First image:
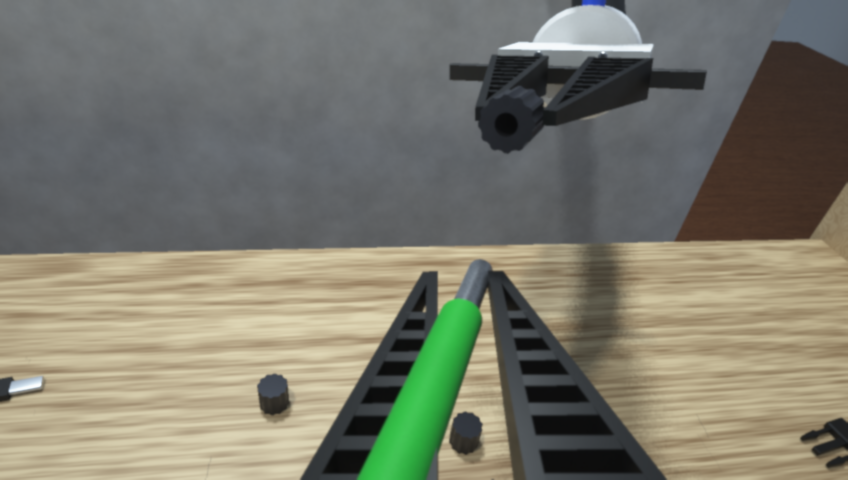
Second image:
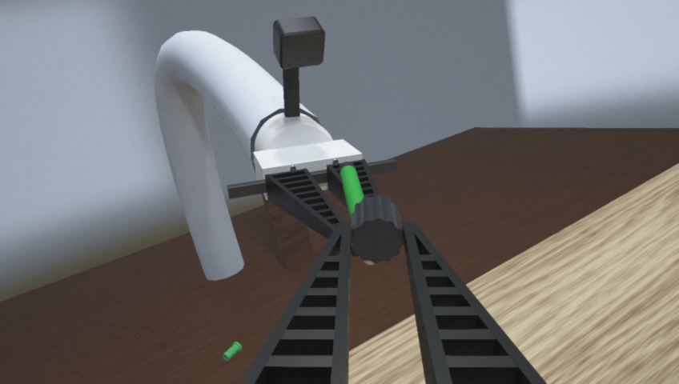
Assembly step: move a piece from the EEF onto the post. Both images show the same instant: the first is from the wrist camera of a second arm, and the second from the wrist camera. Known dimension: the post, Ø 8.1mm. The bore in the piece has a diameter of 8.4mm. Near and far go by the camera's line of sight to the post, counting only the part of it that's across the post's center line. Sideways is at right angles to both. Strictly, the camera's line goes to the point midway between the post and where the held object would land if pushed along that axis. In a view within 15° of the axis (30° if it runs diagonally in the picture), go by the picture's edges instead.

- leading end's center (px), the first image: (506, 124)
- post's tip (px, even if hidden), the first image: (481, 269)
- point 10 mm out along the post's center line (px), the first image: (486, 257)
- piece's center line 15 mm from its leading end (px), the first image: (516, 116)
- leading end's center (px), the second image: (375, 216)
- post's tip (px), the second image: (371, 259)
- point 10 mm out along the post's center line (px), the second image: (374, 271)
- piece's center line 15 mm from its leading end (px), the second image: (376, 235)
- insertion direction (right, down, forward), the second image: [-0.10, -0.47, 0.88]
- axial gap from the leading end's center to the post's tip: 27 mm
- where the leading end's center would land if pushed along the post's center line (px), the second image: (365, 187)
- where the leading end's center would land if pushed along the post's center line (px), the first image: (494, 140)
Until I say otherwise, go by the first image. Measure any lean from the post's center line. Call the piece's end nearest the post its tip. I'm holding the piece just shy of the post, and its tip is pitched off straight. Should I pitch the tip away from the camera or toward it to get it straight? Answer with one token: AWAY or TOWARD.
TOWARD
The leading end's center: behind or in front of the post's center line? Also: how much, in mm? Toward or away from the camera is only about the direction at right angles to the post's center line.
in front, 41 mm
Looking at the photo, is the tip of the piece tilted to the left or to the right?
To the left.
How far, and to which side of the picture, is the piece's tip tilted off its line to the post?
6° to the left
